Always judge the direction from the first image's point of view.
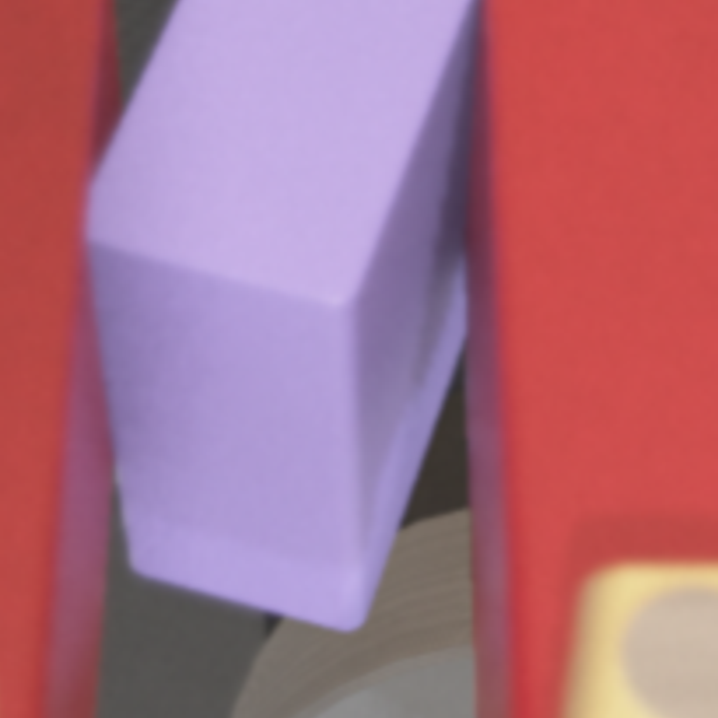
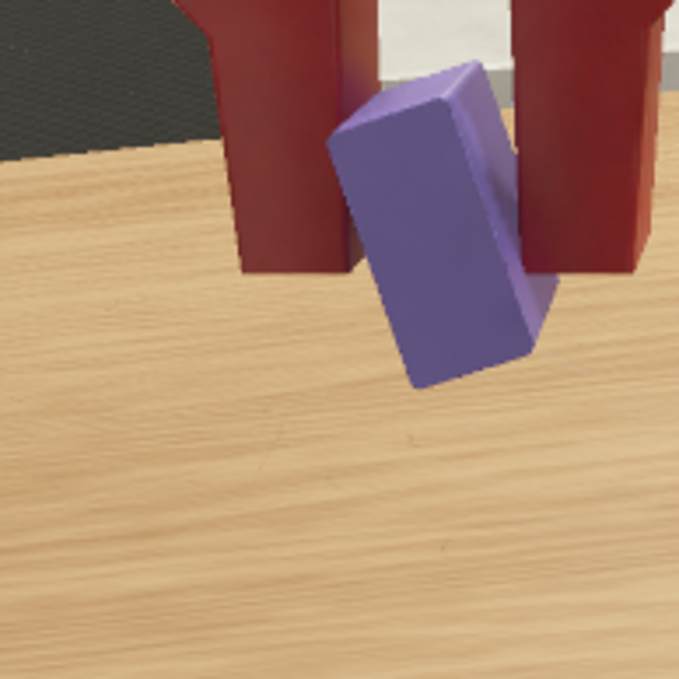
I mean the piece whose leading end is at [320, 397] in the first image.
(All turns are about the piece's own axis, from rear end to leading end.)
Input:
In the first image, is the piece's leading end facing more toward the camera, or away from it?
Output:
Away
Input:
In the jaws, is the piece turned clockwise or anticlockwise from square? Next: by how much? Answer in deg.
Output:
Clockwise, 17.4°
